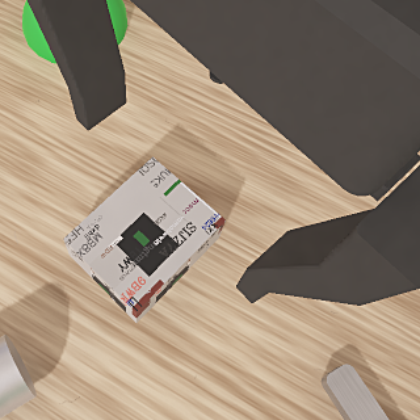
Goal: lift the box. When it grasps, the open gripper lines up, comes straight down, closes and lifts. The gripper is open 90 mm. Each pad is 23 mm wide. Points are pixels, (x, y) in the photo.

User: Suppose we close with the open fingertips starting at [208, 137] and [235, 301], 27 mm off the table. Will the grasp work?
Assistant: No.
